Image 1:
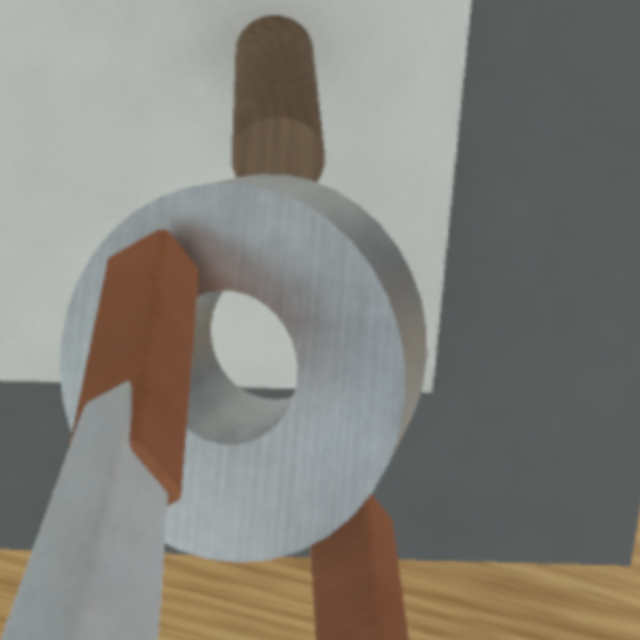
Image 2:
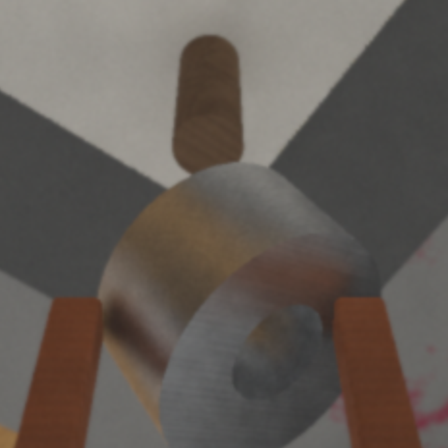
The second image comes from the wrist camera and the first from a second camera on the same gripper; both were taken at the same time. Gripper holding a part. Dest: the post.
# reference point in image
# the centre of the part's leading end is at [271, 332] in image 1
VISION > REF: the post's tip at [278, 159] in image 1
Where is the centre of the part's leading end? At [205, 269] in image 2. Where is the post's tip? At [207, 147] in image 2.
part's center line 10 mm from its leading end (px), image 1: [249, 349]
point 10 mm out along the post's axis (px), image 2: [207, 176]
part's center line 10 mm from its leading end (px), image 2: [241, 310]
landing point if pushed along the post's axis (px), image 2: [208, 139]
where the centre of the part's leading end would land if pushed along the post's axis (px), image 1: [268, 164]
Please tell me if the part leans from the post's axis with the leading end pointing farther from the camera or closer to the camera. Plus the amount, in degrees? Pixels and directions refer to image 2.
1 degree closer
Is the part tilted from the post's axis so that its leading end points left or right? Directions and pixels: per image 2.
left
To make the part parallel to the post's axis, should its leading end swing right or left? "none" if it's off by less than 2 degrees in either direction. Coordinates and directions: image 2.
right
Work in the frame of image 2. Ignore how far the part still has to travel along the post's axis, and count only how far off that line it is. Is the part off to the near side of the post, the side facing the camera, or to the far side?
near
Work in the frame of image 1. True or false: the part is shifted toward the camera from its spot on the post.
False
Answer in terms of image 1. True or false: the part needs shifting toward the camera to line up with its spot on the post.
True
